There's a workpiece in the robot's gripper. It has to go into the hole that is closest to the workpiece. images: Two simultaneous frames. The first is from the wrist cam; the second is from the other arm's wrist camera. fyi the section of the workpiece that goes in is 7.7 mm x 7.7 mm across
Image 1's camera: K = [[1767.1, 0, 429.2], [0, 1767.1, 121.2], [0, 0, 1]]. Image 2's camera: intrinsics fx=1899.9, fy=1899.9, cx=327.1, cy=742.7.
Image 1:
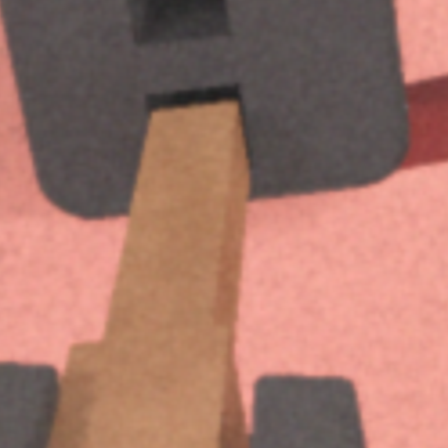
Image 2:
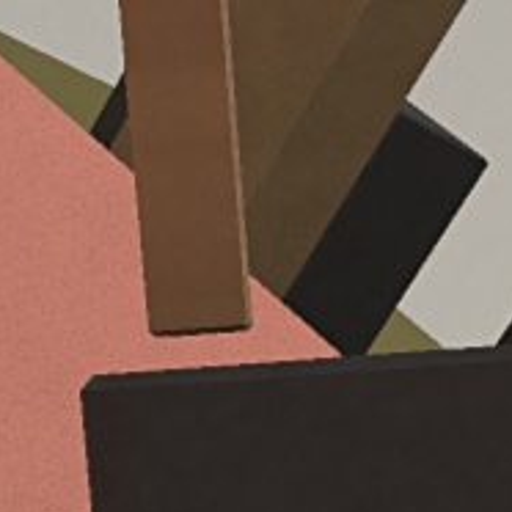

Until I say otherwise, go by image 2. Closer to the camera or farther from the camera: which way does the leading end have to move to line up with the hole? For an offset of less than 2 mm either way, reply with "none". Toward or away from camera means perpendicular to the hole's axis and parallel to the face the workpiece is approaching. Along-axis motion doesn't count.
none
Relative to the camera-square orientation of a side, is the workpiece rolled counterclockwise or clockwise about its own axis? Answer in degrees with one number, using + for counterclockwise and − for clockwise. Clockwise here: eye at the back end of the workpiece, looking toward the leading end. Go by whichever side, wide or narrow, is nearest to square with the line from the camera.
-5
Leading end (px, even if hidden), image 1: (201, 143)
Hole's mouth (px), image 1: (199, 132)
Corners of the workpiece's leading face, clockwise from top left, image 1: (158, 113), (233, 104), (244, 172), (170, 181)
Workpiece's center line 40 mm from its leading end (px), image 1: (167, 372)
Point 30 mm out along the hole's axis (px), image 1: (173, 287)
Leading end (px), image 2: (202, 334)
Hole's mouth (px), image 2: (205, 366)
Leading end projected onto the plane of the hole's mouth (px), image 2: (205, 366)
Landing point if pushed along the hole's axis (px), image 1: (203, 132)
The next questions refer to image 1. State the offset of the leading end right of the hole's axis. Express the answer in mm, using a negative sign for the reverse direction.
0.4
